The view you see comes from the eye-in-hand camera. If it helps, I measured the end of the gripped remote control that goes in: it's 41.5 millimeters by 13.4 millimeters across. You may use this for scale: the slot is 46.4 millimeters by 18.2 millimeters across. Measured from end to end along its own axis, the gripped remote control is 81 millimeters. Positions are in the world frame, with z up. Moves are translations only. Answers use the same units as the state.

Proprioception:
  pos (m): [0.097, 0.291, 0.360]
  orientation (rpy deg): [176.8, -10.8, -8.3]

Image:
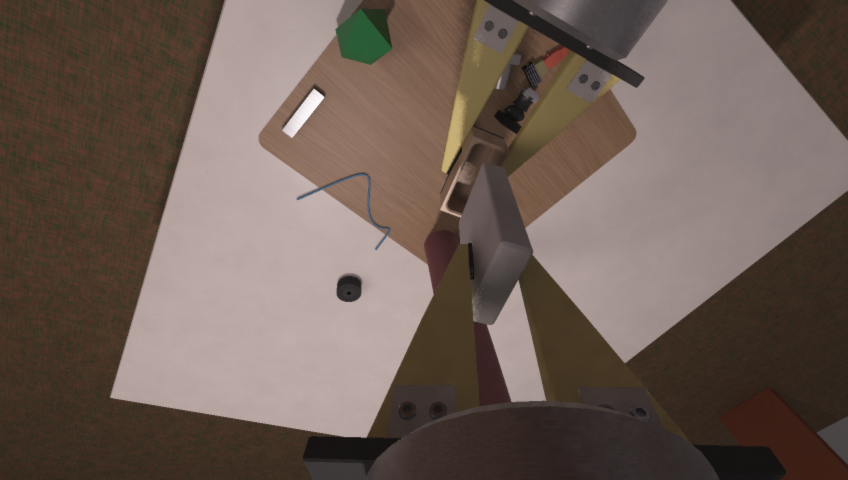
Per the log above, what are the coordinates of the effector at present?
[0.097, 0.291, 0.360]
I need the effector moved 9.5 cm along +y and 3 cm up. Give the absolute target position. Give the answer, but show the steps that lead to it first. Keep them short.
Now at [0.097, 0.291, 0.360]
Move by [0.000, 0.095, 0.030]
x: 0.097 + 0.000 = 0.097
y: 0.291 + 0.095 = 0.386
z: 0.360 + 0.030 = 0.390
Answer: [0.097, 0.386, 0.390]
